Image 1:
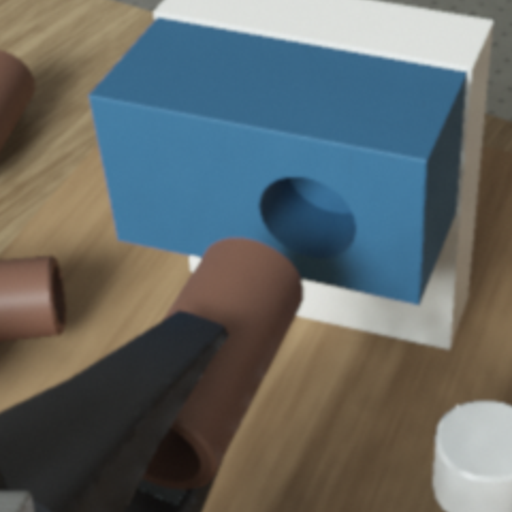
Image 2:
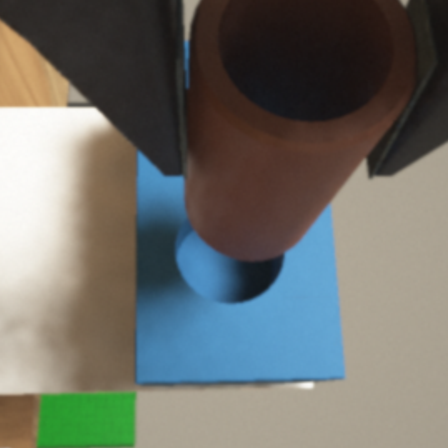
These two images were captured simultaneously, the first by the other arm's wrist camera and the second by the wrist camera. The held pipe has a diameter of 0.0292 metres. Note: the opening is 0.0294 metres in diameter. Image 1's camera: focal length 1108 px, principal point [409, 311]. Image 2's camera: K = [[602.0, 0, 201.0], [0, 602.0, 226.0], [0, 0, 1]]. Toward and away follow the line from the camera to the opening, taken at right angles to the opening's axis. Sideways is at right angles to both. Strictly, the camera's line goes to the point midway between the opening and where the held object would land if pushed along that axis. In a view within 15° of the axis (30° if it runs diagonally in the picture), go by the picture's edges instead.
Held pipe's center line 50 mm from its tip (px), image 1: [174, 417]
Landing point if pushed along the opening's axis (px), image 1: [292, 210]
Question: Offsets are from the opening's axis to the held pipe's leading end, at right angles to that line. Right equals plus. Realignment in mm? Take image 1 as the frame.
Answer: 4.8 mm
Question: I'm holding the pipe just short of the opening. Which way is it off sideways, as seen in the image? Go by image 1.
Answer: Left.
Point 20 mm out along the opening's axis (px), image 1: [283, 262]
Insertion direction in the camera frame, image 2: [-0.04, 0.27, 0.96]
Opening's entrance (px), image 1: [307, 218]
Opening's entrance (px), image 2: [230, 249]
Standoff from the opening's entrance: 31.1 mm
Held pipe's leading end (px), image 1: [252, 280]
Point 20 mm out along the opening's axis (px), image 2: [237, 229]
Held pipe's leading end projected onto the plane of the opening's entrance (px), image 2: [236, 233]
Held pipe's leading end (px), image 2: [250, 196]
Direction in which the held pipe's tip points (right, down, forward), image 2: [-0.04, 0.27, 0.96]
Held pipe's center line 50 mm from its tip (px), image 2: [290, 82]
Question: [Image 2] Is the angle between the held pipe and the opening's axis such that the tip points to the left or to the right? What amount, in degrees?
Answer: 0°
